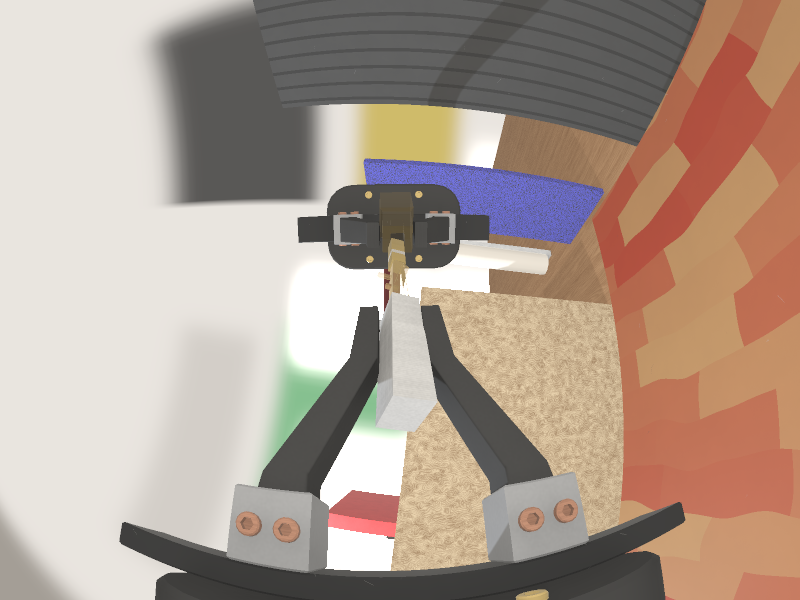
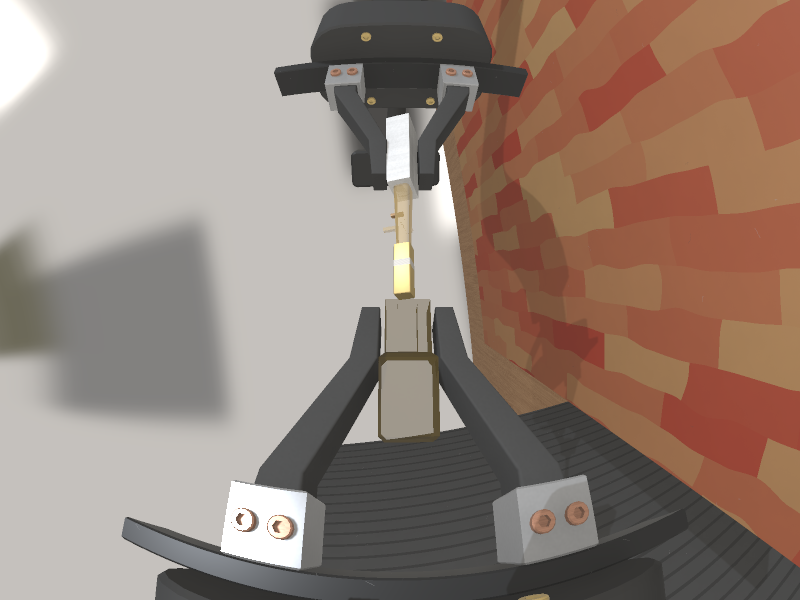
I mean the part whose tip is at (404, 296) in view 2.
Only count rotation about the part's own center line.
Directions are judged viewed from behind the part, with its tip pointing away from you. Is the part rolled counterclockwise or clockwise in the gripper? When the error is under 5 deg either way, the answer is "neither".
clockwise

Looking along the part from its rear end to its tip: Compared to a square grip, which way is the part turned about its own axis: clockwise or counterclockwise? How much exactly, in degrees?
clockwise, 17 deg

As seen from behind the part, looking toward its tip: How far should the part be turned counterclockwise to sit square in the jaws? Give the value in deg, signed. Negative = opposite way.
17

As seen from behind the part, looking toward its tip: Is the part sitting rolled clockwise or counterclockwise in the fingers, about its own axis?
clockwise
